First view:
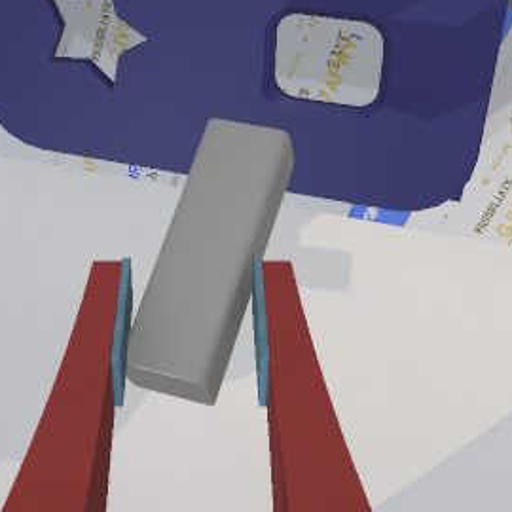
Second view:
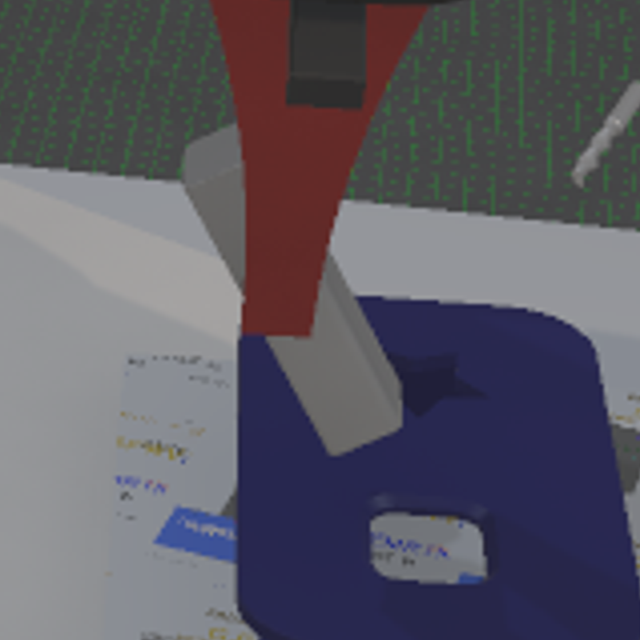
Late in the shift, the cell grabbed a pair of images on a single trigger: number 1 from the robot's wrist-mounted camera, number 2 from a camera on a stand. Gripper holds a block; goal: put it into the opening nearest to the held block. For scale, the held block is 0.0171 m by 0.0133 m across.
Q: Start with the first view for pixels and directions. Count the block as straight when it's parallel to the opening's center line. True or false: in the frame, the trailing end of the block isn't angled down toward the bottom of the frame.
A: False
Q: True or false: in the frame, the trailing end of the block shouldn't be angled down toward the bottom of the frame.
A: True
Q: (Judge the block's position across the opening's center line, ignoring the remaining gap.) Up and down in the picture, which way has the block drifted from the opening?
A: Down
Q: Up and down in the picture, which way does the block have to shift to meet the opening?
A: Up
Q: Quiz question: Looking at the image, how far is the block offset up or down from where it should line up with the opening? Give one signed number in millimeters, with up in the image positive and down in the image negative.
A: -11.8 mm
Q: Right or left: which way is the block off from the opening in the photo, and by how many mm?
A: Left, 10.5 mm
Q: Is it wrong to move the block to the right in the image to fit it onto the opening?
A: No
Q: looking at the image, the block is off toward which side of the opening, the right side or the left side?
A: the left side
